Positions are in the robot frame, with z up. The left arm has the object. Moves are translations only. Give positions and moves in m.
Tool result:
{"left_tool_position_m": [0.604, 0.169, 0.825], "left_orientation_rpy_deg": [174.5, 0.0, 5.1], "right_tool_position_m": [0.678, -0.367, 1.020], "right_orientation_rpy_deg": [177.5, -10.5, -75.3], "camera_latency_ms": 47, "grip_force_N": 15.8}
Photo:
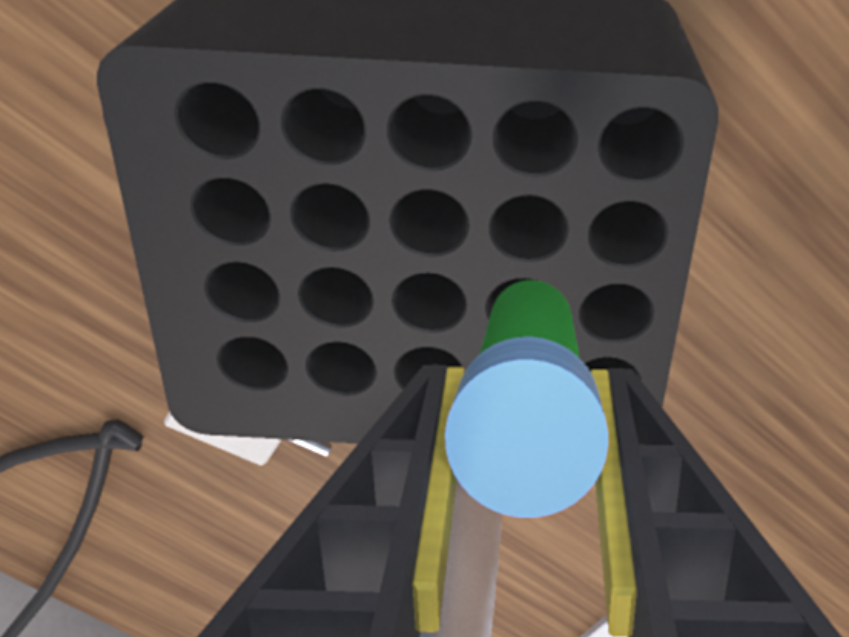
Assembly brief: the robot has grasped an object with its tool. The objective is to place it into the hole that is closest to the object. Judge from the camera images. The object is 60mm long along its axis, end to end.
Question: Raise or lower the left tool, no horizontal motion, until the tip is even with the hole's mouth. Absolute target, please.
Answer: [0.604, 0.169, 0.795]
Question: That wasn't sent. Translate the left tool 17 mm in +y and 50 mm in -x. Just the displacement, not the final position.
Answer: [-0.050, 0.017, 0.000]
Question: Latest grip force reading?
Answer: 15.8 N
